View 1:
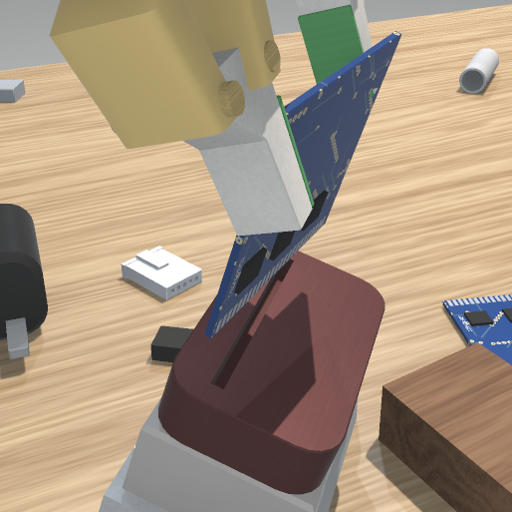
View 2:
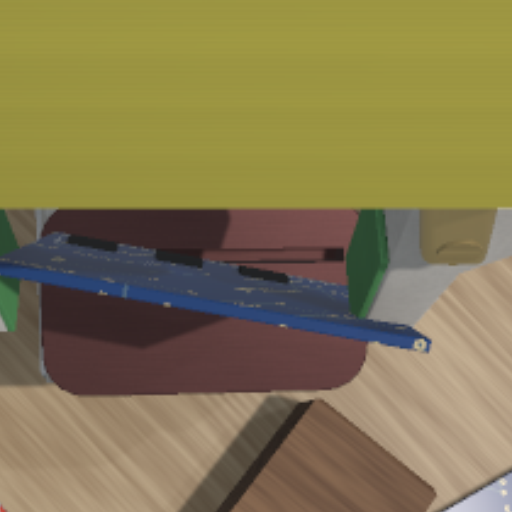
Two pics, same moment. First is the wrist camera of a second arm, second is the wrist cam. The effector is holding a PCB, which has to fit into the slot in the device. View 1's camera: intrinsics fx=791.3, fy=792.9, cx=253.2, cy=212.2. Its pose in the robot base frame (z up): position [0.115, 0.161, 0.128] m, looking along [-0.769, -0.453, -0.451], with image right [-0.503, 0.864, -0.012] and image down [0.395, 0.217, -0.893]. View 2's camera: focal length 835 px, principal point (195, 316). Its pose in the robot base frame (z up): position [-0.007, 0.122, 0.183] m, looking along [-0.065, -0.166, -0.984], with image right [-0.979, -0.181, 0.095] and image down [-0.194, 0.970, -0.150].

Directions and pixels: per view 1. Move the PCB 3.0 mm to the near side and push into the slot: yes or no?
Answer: No. That move goes the wrong way. Swing the PCB's rear end 5° to the far side, pivoting on its leading end. Turn it 11° counterclockwise, as seen from its rear end. Move the PCB 3.0 mm to the far side. Then push it straight in.
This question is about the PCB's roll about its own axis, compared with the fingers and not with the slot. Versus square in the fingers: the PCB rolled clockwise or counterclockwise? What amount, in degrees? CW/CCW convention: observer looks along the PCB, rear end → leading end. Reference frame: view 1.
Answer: 11° clockwise
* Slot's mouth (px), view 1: (257, 314)
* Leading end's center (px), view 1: (271, 273)
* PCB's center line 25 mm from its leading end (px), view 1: (305, 182)
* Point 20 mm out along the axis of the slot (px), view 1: (283, 246)
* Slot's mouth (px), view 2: (208, 256)
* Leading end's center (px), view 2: (201, 263)
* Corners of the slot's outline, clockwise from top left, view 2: (69, 249), (344, 247), (343, 262), (69, 265)
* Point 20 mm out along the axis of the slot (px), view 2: (222, 267)
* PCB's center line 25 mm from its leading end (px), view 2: (206, 280)
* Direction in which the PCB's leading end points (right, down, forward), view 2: [-0.02, -0.16, 0.99]
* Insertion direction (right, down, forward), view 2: [-0.10, -0.16, 0.98]
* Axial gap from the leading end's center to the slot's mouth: 14.3 mm
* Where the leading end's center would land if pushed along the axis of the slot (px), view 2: (193, 255)
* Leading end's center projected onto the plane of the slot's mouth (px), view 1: (253, 321)
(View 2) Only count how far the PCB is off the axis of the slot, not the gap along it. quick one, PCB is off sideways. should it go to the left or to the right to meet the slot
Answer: to the right
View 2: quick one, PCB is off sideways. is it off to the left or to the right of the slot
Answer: to the left
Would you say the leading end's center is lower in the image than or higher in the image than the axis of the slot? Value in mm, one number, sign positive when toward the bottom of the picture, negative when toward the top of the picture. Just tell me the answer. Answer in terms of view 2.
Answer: -0.1
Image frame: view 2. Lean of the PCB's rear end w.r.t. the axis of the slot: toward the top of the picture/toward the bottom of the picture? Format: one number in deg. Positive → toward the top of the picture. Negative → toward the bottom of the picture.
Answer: 0
